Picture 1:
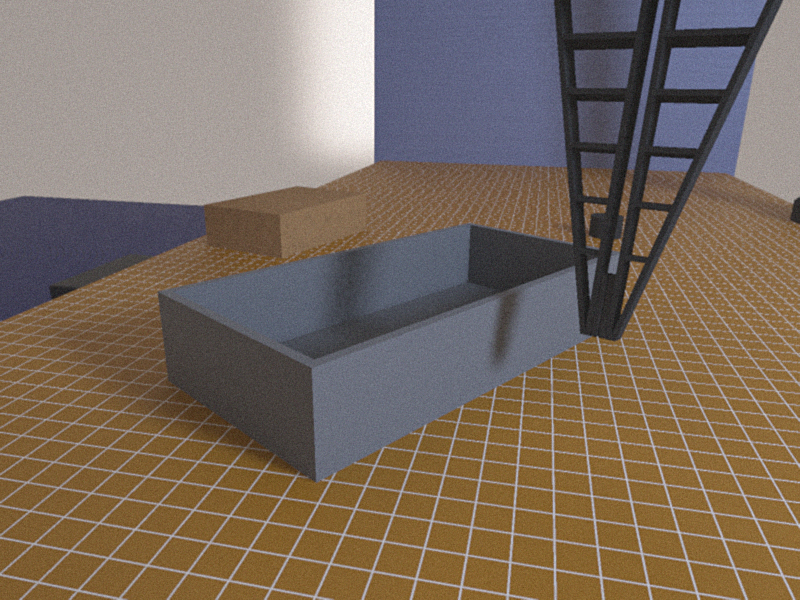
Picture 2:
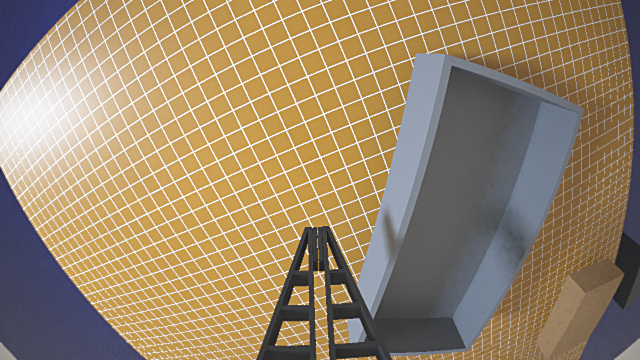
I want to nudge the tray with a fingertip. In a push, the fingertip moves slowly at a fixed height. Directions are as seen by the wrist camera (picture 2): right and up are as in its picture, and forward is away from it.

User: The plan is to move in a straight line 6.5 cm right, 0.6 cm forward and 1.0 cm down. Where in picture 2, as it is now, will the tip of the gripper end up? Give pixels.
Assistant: [437, 244]

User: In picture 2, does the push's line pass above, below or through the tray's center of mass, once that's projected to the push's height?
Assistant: Through it

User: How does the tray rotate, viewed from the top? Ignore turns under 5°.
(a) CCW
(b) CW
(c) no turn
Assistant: c

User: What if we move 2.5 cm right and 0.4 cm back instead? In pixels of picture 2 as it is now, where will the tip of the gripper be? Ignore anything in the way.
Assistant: [368, 233]

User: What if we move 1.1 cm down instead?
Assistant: [317, 253]
